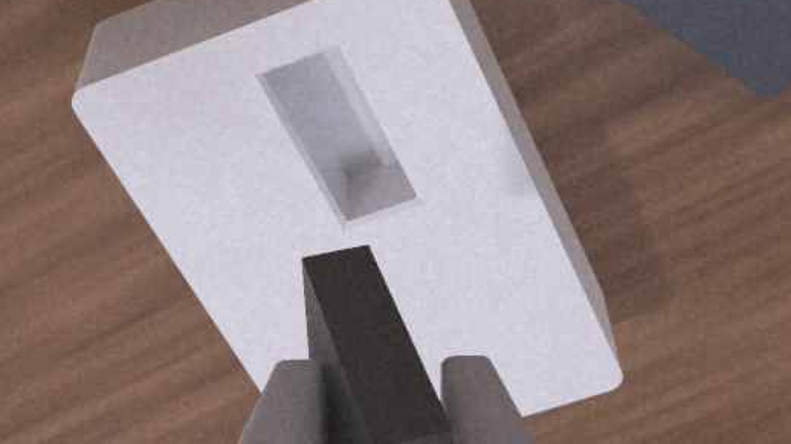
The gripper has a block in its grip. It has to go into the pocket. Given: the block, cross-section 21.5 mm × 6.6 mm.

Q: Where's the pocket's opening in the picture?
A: [342, 141]
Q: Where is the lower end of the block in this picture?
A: [338, 333]
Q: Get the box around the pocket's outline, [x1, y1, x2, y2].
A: [262, 49, 418, 225]
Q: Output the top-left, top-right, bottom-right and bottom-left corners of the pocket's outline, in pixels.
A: [262, 77], [338, 49], [418, 201], [347, 225]
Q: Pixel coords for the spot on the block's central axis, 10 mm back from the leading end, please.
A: [365, 403]
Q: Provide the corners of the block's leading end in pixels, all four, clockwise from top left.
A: [307, 257], [359, 247], [366, 403], [318, 414]
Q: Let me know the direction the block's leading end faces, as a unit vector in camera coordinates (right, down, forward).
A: [-0.25, -0.43, 0.87]
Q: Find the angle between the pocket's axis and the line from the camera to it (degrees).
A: 36
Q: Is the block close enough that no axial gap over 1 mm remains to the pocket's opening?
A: no
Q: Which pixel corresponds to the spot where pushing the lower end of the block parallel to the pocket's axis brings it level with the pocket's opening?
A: [340, 135]
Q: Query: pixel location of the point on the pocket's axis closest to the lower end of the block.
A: [341, 339]
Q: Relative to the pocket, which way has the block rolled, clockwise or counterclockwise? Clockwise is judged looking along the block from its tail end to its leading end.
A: clockwise
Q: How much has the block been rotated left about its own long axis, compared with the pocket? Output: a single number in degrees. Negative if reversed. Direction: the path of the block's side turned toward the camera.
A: -22
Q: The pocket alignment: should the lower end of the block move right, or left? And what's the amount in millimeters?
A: 0.3 mm right
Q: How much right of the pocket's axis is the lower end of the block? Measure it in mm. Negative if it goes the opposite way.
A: -0.3
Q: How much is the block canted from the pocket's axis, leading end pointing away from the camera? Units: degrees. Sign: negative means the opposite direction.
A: 4
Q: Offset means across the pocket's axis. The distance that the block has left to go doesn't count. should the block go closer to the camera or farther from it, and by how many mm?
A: farther from the camera, 0.8 mm
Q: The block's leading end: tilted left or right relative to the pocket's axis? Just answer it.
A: left
